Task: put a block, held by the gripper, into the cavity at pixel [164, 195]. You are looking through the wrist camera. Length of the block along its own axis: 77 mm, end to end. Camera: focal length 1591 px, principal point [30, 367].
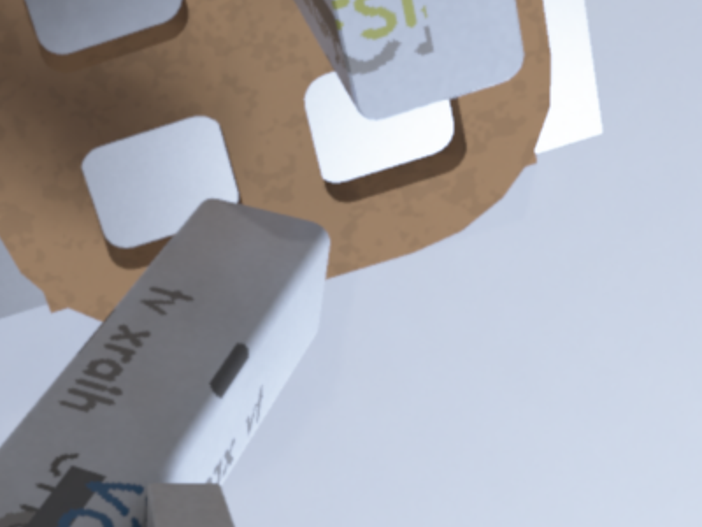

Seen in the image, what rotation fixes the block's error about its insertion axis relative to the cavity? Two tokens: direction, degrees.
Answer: anticlockwise 19

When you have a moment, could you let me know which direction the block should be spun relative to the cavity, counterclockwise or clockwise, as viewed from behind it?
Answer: Counterclockwise

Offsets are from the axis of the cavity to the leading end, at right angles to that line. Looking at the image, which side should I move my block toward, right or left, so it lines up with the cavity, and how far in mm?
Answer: Left, 7.3 mm

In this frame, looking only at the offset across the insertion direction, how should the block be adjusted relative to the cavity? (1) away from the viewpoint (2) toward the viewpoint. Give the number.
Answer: 2

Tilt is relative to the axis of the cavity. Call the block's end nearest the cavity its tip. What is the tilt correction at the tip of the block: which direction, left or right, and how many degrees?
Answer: Left, 29°
